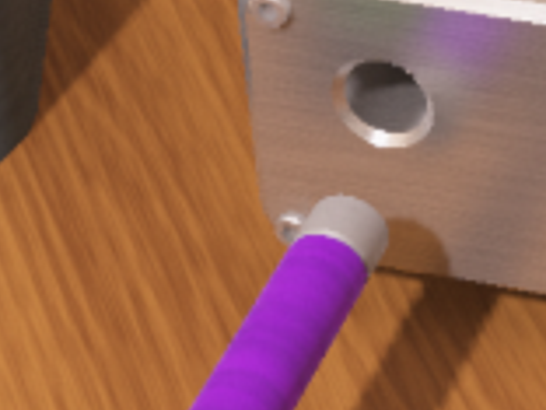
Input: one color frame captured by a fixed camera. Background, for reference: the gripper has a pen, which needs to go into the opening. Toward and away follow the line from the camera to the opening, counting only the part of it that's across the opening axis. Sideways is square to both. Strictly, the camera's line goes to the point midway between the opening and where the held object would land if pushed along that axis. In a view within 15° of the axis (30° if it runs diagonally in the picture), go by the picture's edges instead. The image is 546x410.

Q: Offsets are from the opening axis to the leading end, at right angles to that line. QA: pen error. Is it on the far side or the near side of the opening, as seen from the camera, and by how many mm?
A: Far side, 10 mm

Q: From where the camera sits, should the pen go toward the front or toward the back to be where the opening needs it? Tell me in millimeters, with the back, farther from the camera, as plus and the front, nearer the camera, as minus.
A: -10 mm

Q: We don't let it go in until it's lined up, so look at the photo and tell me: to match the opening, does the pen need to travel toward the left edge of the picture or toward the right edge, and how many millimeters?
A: Toward the left edge, 5 mm

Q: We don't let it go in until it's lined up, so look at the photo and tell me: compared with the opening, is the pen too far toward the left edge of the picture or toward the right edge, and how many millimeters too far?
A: Toward the right edge, 5 mm
